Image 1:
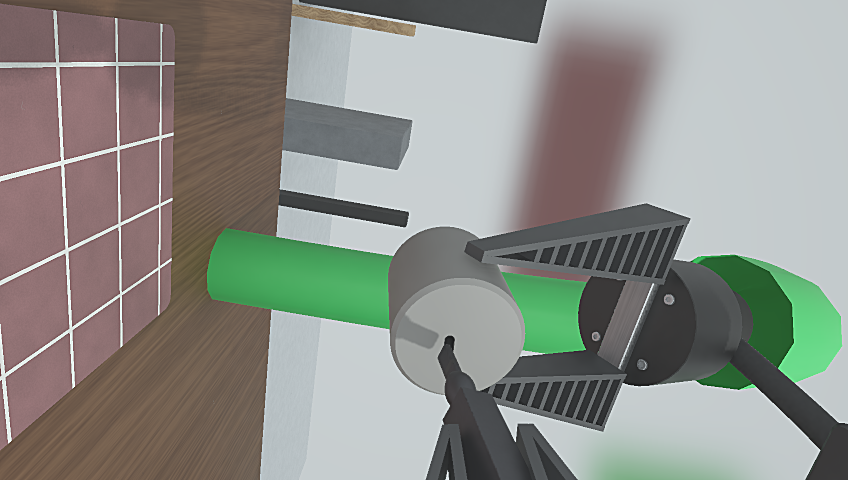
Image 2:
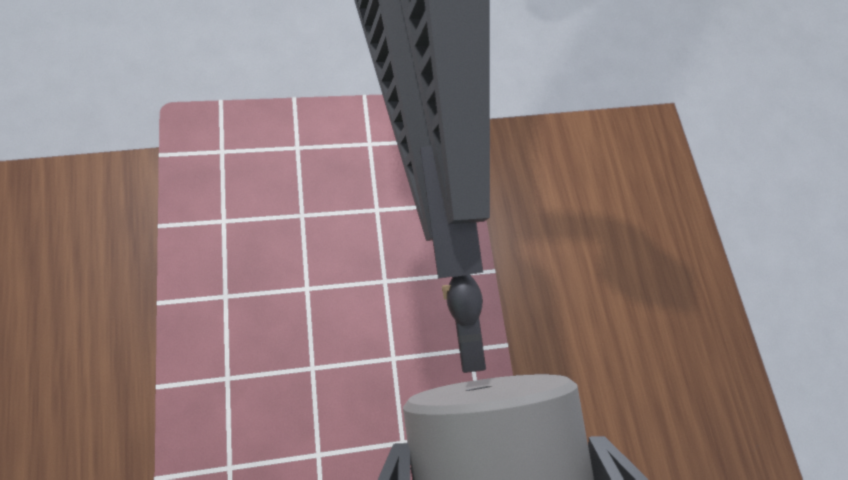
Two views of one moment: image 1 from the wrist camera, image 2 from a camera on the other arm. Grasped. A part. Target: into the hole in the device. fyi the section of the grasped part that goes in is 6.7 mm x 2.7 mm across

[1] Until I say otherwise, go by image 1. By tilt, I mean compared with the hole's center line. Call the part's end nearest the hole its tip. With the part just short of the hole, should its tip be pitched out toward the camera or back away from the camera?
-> Back away from the camera

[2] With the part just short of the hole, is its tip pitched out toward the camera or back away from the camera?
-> Out toward the camera

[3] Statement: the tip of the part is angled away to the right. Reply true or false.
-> false

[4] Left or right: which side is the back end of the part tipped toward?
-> Right

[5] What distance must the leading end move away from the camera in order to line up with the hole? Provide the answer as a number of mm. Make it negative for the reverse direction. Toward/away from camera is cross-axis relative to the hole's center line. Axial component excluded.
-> 0.8

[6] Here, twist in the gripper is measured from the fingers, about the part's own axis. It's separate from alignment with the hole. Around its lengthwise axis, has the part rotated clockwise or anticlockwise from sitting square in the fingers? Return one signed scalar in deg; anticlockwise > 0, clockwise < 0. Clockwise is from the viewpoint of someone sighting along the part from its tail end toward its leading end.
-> -24

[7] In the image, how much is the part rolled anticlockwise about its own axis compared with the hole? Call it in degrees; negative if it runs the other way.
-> -20

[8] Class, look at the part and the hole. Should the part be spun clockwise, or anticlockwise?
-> anticlockwise

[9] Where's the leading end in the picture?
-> (443, 352)

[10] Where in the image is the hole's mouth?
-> (449, 345)

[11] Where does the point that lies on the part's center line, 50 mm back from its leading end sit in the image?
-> (494, 471)

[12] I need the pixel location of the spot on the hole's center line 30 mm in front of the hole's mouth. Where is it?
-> (461, 402)

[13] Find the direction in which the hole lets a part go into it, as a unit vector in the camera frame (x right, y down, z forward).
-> [-0.08, -0.36, 0.93]

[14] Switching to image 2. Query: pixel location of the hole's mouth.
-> (478, 388)

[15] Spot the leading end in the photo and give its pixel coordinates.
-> (474, 370)

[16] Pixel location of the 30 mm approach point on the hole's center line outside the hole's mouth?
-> (462, 278)

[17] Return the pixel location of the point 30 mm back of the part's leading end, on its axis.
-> (459, 262)

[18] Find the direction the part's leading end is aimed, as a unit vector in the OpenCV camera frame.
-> [0.14, 0.99, 0.00]

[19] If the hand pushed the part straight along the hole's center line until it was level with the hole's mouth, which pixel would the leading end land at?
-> (476, 387)

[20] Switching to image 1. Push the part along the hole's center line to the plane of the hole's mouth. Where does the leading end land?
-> (442, 344)
